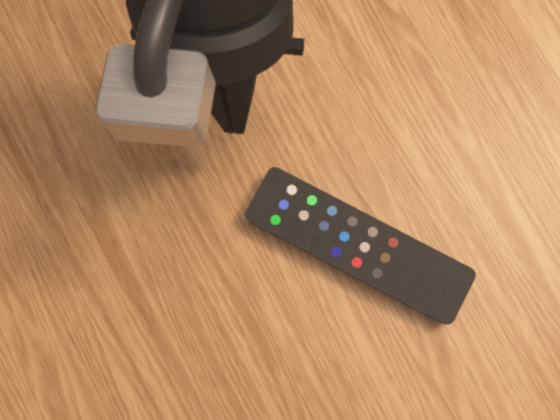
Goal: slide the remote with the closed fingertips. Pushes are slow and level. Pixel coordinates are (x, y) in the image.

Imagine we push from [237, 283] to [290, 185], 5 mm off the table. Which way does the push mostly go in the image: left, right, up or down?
up

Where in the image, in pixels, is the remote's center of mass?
[359, 245]

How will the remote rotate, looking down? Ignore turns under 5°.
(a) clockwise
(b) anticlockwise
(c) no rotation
a
